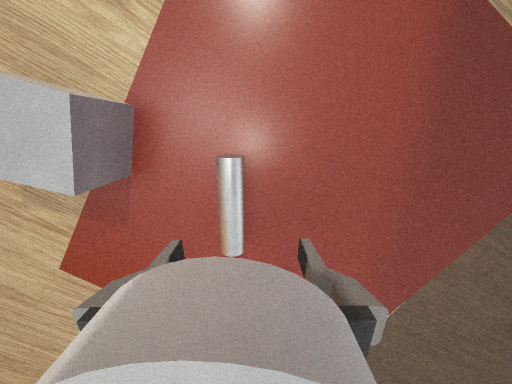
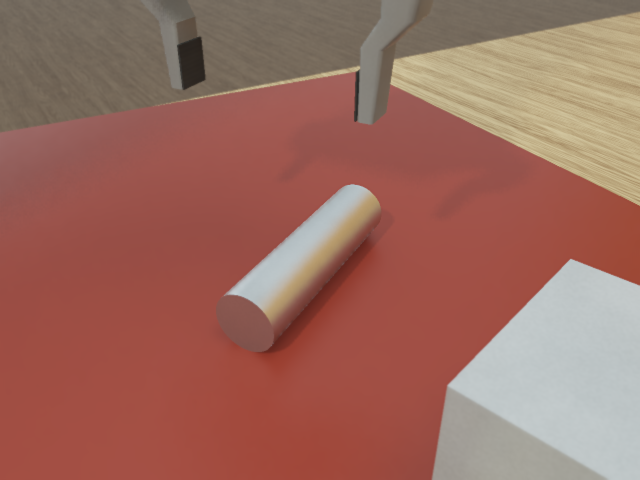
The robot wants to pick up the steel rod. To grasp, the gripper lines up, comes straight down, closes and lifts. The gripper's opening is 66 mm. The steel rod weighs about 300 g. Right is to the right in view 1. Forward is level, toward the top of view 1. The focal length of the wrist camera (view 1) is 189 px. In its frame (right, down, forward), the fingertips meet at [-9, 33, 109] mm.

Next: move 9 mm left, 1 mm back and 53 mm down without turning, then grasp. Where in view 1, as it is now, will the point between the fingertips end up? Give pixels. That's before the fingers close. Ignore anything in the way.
[235, 211]

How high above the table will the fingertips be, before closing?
21 mm

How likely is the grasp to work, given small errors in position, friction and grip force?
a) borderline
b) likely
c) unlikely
c

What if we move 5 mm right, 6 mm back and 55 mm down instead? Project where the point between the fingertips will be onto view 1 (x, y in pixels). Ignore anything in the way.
[252, 216]

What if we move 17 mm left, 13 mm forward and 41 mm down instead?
[221, 201]

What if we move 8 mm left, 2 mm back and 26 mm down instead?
[233, 228]
